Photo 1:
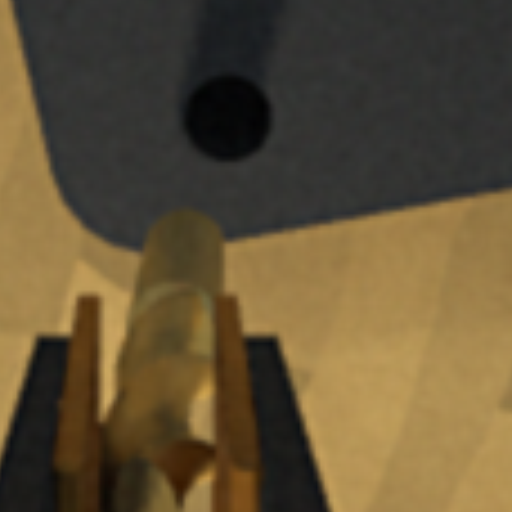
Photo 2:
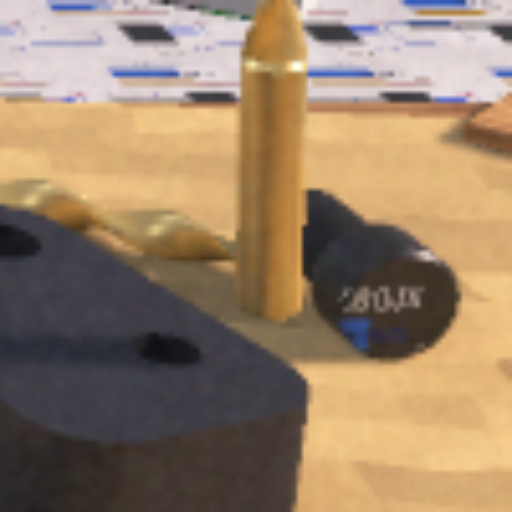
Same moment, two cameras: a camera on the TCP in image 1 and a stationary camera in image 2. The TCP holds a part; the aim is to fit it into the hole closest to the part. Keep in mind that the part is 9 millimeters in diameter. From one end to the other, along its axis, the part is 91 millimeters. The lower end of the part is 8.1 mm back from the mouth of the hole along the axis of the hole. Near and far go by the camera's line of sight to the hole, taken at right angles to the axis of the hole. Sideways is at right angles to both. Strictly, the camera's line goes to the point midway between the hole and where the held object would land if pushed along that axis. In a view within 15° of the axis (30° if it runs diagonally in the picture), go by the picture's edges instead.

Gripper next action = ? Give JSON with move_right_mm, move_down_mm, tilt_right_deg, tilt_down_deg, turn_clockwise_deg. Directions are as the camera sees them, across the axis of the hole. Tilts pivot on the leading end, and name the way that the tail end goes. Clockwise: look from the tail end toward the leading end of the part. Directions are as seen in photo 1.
{"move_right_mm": 4.4, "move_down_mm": -13.1, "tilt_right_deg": -2, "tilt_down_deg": 4, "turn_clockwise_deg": 0}
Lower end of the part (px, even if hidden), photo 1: [185, 247]
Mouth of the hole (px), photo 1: [228, 118]
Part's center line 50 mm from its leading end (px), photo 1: [170, 359]
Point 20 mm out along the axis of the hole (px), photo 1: [222, 156]
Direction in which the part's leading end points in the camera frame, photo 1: [0.04, -0.30, 0.95]
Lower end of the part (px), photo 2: [268, 309]
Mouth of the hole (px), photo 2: [165, 349]
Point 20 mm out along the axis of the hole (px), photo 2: [178, 229]
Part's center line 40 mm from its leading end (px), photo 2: [273, 61]
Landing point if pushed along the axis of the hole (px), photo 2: [262, 357]
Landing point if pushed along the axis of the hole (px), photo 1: [189, 229]
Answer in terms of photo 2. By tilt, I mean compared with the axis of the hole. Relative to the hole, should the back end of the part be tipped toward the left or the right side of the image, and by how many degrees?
Toward the right side, 5 degrees
